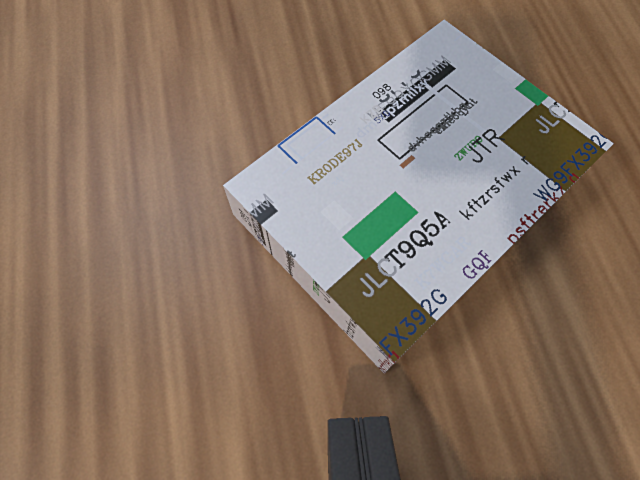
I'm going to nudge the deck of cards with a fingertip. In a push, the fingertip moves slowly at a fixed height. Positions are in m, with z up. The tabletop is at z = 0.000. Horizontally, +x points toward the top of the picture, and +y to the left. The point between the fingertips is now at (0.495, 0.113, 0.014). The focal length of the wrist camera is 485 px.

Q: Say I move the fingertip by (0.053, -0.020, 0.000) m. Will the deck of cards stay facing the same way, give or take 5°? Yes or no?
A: No

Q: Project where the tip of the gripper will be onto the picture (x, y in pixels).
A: (422, 236)

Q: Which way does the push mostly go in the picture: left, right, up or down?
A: up

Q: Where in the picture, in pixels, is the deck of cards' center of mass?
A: (416, 180)

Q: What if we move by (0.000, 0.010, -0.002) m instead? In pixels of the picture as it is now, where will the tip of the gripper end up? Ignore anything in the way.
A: (313, 444)
